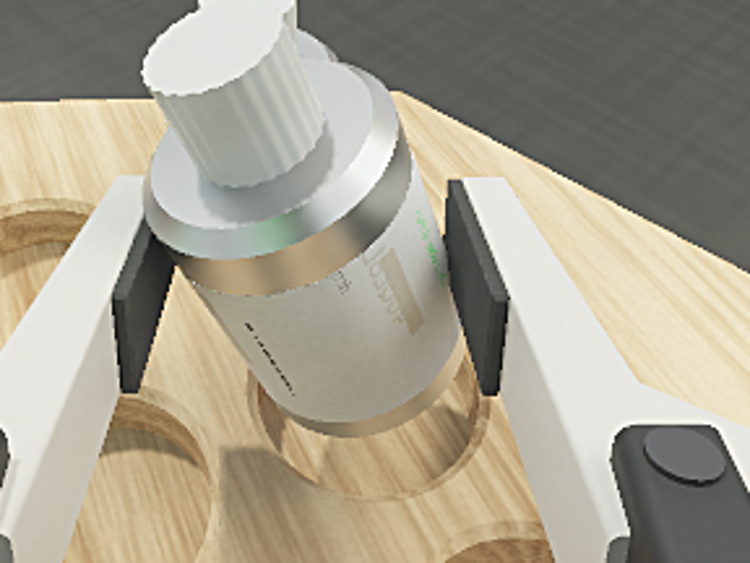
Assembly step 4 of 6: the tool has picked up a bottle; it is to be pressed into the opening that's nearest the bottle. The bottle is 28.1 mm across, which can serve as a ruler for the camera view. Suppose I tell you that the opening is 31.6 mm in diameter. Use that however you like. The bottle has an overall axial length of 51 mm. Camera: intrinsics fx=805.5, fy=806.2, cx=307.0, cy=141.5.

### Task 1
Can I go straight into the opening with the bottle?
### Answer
No. Tilt the bottle's rear end 19 degrees to the right and 3 degrees away from the viewer, pivoting on its lower end. Then guide it straight in.
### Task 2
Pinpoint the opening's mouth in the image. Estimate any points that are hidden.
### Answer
(367, 382)
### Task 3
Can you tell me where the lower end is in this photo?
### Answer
(365, 343)
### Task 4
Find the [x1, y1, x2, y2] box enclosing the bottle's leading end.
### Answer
[280, 269, 455, 429]
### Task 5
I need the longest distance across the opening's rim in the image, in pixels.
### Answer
224
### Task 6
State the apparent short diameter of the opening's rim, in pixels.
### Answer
196
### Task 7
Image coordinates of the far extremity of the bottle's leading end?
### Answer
(370, 269)
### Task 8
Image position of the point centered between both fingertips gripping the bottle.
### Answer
(310, 218)
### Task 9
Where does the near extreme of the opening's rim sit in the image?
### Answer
(358, 490)
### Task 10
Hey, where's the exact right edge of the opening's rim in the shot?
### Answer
(480, 394)
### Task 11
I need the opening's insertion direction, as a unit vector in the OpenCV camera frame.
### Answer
[0.00, 0.75, 0.66]
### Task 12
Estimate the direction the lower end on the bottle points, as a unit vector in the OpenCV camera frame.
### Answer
[0.32, 0.70, 0.64]
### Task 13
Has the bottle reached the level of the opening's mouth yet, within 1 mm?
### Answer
no
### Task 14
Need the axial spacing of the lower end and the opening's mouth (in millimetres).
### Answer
10.9
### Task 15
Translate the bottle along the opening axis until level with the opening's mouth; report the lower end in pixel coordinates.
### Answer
(361, 388)
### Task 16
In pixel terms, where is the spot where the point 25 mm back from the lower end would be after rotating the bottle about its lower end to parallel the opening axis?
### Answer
(376, 212)
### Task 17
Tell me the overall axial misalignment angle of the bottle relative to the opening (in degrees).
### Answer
19
